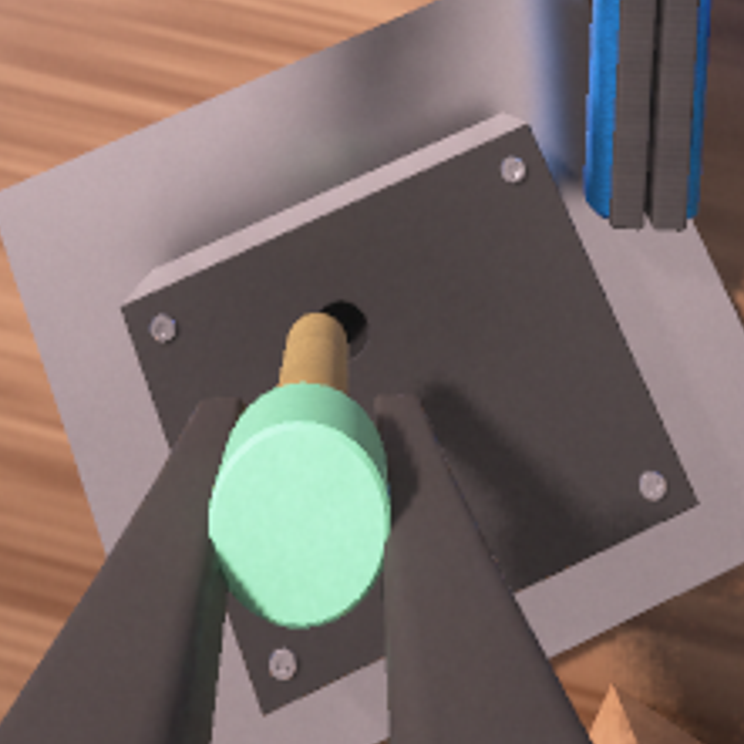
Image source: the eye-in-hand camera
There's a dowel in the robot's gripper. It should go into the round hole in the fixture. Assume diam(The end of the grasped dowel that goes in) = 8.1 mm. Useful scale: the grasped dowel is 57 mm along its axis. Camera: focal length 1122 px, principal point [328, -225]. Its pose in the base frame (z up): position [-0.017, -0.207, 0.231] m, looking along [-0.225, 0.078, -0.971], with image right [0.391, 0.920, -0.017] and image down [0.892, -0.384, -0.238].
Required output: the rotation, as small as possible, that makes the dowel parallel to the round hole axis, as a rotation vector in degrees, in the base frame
[0, 0, 0]
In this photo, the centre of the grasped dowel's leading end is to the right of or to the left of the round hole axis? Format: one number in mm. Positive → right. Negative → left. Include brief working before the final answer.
Leading end at [317, 345], round hole at [341, 331]
Gap along the axis ≈ 29.8 mm
Pushed straight in, it lands at [322, 297]
Its miss has a component of 19.3 px left
Scale that way ≈ 6.31 px/mm
Offset = 19.3 / 6.31 = 3.1 mm
So: -3.1
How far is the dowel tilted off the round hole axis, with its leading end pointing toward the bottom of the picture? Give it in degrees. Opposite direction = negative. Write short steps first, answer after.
Leading end at [317, 345]
50 mm back along its center line: [302, 490]
If it were straight, that would be at [302, 486]
The difference has a component of 4.3 px toward the bottom of the picture
At about 12.47 px/mm, that's 4.3 / 12.47 = 0.3 mm
Its tail end leans asin(0.3 / 50) = 0° that way
So: 0
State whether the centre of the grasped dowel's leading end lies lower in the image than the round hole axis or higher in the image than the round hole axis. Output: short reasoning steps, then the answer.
Leading end at [317, 345], round hole at [341, 331]
Gap along the axis ≈ 29.8 mm
Pushed straight in, it lands at [322, 297]
Its miss has a component of 34.0 px toward the top of the picture
Scale that way ≈ 6.85 px/mm
Offset = 34.0 / 6.85 = 5.0 mm
So: Higher
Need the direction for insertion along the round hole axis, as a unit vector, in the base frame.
[0.00, 0.00, -1.00]
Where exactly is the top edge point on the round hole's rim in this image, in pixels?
[341, 302]
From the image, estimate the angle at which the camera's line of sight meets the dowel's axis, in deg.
14°
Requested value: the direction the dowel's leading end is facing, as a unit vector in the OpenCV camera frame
[0.02, 0.23, 0.97]
